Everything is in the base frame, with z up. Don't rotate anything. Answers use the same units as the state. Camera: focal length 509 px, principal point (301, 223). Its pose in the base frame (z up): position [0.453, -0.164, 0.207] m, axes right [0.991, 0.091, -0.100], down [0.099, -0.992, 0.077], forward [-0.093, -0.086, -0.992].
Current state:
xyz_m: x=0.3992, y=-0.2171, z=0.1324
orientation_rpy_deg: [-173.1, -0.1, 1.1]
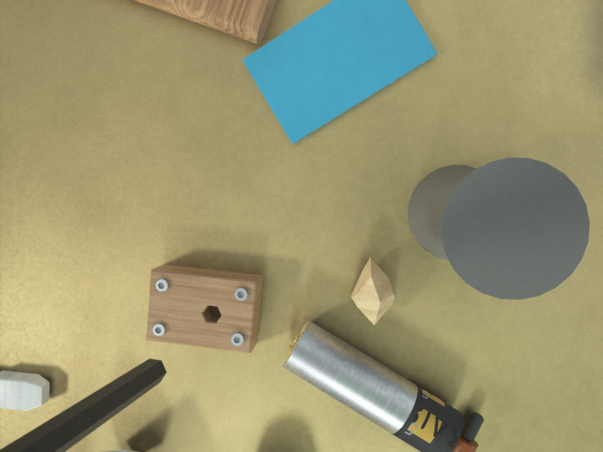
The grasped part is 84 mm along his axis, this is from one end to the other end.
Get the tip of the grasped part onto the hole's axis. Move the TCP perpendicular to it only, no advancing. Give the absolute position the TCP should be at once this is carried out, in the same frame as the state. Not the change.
x=0.3958, y=-0.2198, z=0.1324
